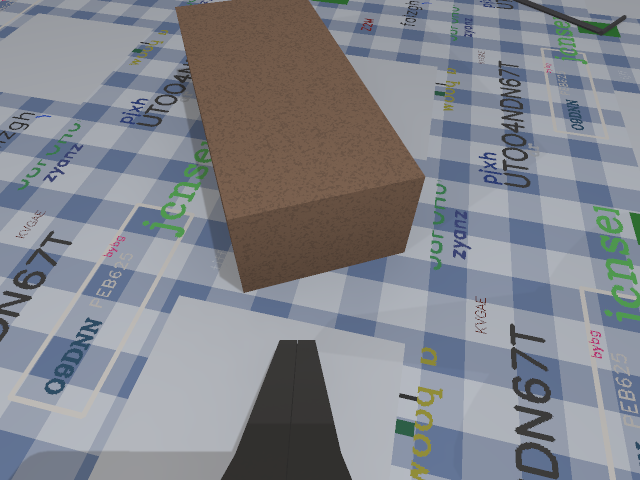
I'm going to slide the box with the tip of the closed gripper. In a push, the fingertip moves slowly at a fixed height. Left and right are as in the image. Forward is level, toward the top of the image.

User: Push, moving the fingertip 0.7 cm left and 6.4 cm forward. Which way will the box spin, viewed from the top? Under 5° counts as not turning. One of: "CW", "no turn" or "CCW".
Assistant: no turn

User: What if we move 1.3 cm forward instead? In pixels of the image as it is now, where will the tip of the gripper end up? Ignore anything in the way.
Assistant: [298, 308]
